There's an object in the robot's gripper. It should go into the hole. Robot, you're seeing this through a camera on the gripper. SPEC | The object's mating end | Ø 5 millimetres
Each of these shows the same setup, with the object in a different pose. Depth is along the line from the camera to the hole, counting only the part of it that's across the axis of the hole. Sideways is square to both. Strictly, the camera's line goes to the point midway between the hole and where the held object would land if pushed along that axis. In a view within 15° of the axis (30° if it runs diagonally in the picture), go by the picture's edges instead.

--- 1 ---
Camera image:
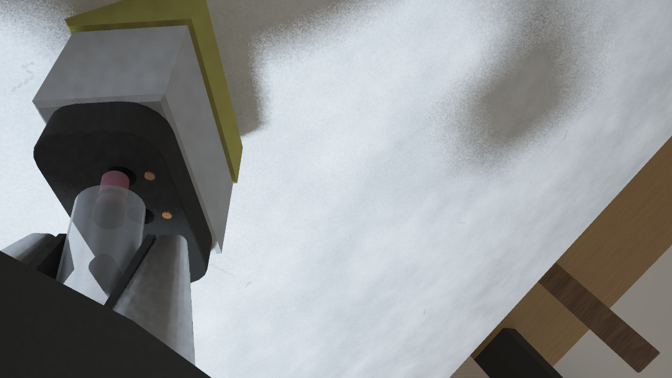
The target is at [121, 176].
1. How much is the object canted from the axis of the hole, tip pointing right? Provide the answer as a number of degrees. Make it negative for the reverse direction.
-7
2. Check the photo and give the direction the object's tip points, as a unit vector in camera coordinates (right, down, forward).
[-0.14, -0.72, 0.68]

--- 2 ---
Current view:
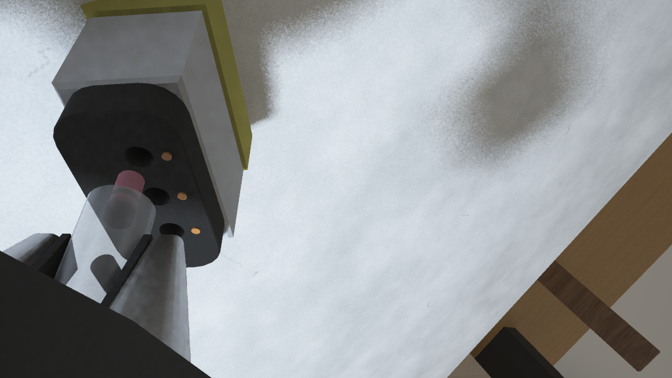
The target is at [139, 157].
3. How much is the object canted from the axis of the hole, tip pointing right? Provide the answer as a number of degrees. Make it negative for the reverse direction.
0
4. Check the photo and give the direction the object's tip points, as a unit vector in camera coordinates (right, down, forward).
[-0.01, -0.73, 0.69]

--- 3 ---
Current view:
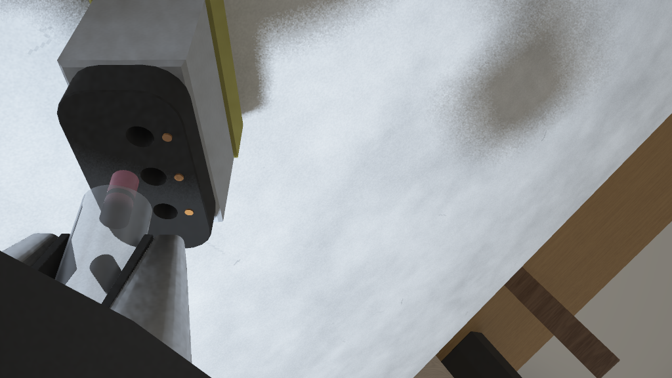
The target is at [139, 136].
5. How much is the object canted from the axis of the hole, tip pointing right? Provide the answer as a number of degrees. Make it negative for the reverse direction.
-3
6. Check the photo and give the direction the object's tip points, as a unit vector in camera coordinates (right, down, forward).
[-0.06, -0.73, 0.68]

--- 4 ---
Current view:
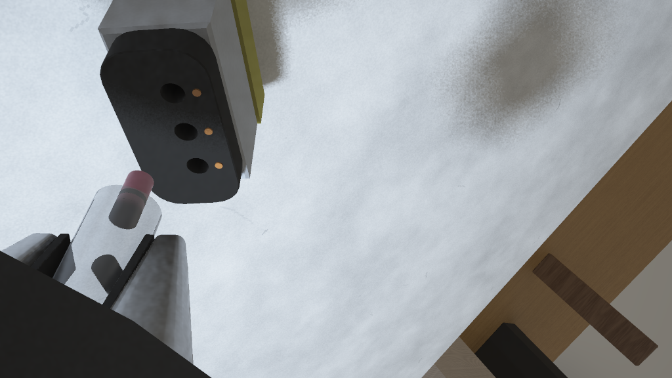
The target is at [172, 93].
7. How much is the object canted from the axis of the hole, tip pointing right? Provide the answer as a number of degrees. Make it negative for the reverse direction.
+4
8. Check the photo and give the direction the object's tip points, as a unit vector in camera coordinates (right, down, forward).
[0.08, -0.73, 0.68]

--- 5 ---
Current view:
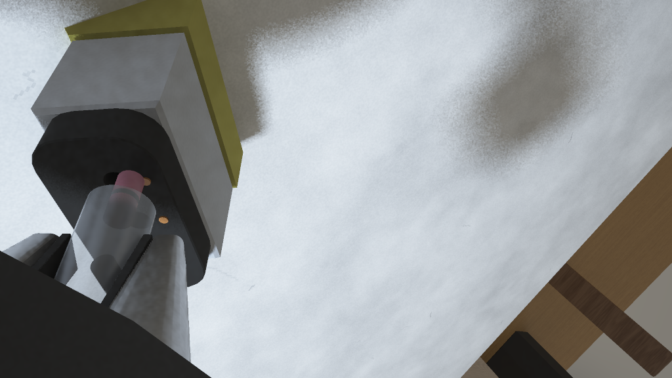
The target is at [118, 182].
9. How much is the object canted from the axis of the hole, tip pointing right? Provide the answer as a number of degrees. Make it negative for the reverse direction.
-1
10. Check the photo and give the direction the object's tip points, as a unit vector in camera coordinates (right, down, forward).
[-0.01, -0.73, 0.69]

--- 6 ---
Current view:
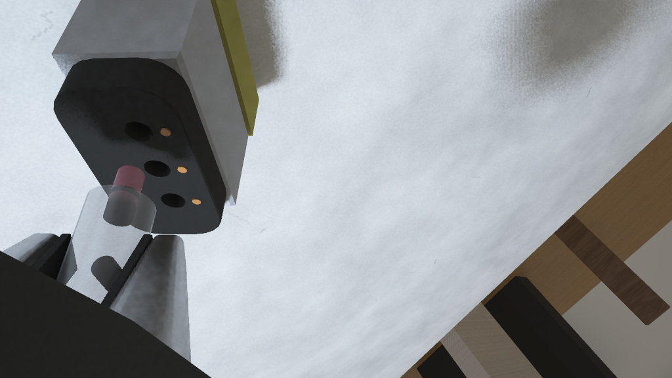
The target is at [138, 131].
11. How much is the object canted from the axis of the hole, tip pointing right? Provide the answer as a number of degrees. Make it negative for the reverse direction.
-1
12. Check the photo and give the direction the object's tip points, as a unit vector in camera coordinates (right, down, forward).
[0.02, -0.80, 0.60]

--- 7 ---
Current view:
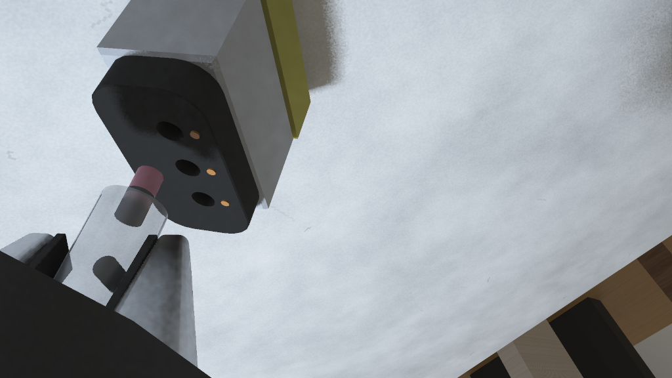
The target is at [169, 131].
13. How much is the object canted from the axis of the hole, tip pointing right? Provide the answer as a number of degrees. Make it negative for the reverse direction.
-1
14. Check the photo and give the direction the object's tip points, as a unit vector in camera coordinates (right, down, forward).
[0.20, -0.80, 0.57]

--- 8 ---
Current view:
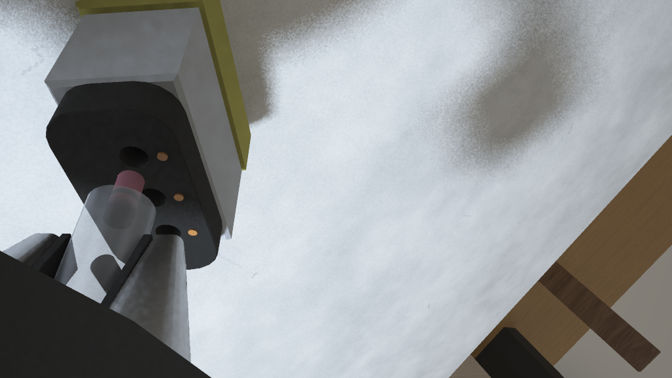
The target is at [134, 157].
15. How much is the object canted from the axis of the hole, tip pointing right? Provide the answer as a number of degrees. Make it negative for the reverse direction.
0
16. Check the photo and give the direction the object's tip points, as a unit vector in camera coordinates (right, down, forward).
[-0.01, -0.73, 0.69]
